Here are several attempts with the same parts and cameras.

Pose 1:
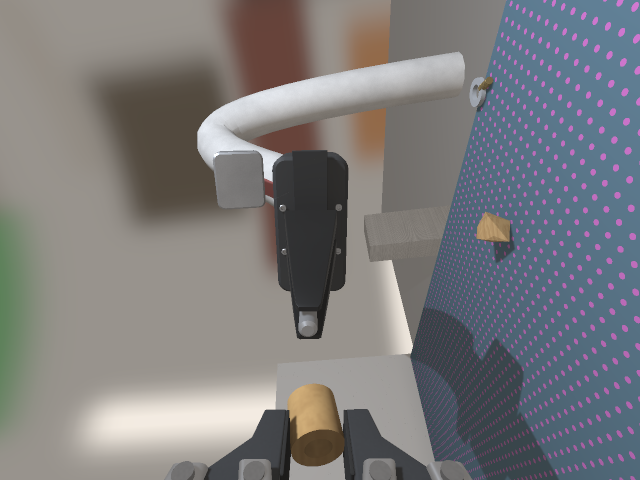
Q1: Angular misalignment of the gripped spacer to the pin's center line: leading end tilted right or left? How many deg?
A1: Left, 8 degrees
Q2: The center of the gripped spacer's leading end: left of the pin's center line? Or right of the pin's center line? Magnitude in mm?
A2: Right, 1.5 mm
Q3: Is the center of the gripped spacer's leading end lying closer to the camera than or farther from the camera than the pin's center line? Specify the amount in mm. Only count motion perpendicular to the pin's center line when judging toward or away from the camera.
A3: Farther, 8.6 mm
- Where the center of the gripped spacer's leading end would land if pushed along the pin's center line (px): (311,350)
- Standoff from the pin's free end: 23.2 mm

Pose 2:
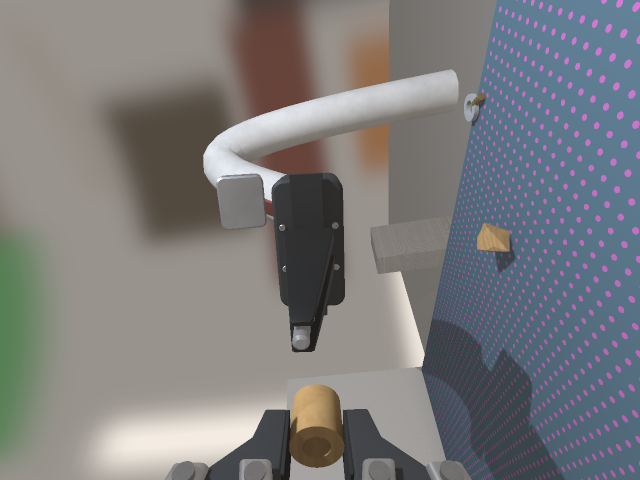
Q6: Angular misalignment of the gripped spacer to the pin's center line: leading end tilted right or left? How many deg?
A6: Left, 1 degree
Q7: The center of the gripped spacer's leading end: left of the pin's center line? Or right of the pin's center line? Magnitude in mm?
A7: Right, 6.4 mm
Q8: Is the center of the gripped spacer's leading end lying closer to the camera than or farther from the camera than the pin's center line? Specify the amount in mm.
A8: Closer, 0.6 mm
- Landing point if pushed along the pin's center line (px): (316,343)
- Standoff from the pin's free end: 29.6 mm

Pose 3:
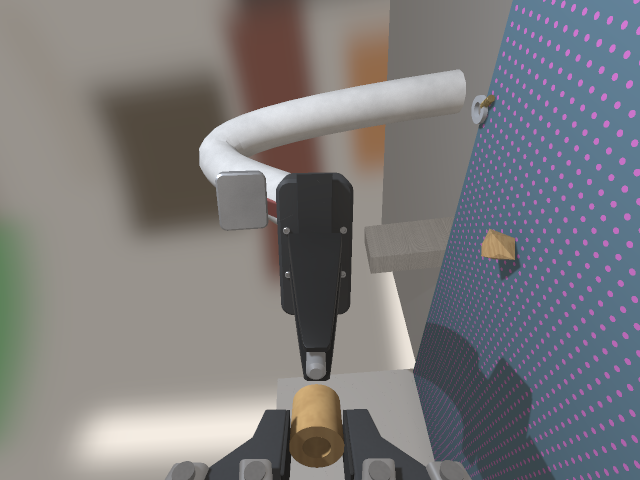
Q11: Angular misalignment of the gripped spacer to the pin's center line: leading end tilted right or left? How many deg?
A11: 0 degrees
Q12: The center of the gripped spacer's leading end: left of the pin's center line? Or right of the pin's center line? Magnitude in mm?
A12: 0.0 mm
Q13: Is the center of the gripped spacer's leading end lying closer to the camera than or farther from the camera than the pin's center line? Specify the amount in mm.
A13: 0.0 mm
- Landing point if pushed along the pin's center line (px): (316,373)
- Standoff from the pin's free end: 12.4 mm

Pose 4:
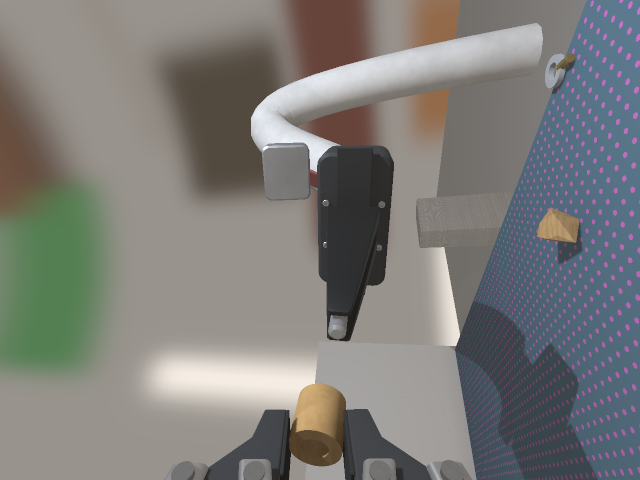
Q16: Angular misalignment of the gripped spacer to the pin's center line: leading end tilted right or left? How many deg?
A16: 0 degrees
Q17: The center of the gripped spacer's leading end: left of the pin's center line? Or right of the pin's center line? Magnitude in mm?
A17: Left, 1.4 mm
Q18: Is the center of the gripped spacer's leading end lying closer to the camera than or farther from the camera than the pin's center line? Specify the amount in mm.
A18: Farther, 0.9 mm
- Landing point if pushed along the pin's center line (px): (332,335)
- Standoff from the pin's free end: 29.8 mm

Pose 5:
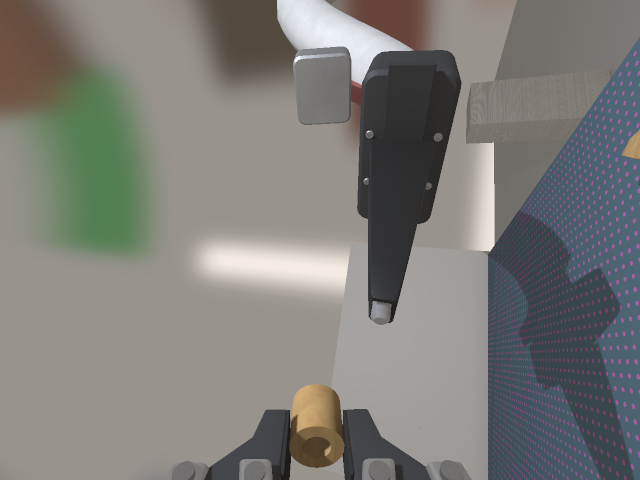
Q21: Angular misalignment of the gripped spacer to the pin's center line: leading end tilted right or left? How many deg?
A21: Left, 13 degrees
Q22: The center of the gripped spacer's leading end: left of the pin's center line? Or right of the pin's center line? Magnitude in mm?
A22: Left, 15.9 mm
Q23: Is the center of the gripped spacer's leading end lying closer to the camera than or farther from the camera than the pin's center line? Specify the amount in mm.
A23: Farther, 1.3 mm
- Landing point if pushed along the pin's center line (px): (337,313)
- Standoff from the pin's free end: 33.0 mm

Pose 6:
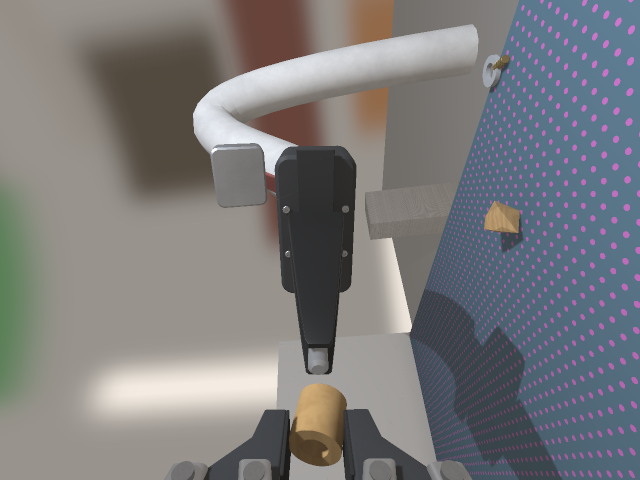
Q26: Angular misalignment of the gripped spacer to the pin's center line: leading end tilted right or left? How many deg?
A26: Right, 11 degrees
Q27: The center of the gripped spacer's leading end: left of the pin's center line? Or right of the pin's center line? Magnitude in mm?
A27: Right, 1.3 mm
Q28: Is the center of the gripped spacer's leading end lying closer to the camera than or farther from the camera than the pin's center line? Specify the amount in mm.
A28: Closer, 0.5 mm
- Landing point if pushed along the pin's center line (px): (322,369)
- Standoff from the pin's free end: 12.1 mm

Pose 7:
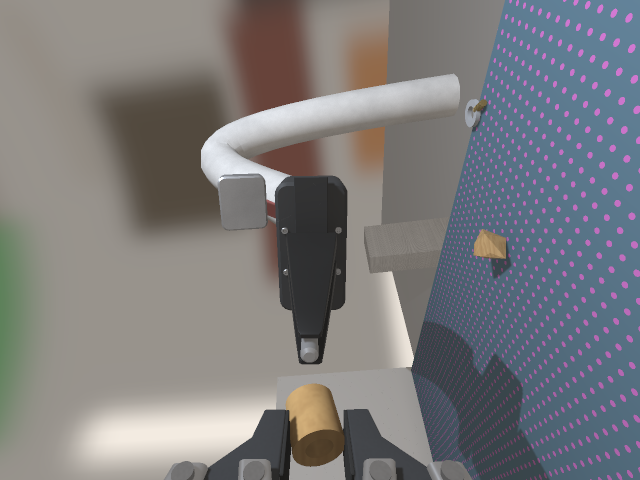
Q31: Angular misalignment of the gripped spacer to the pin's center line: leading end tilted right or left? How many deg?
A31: Left, 12 degrees
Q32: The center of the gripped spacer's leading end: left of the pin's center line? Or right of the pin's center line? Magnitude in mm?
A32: Right, 0.2 mm
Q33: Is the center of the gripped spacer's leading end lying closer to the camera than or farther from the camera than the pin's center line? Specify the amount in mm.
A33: Closer, 4.8 mm
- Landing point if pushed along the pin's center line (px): (310,346)
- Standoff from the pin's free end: 26.1 mm

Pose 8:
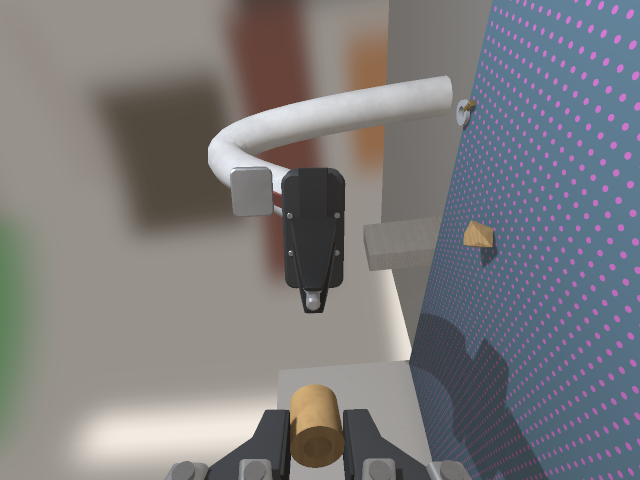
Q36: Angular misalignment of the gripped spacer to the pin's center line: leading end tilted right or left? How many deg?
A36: Left, 5 degrees
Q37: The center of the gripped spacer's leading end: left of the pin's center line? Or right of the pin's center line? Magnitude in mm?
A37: Right, 0.2 mm
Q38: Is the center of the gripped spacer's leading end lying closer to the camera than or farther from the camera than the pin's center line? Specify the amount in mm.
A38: 0.0 mm
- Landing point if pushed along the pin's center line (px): (313,305)
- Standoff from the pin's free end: 59.9 mm
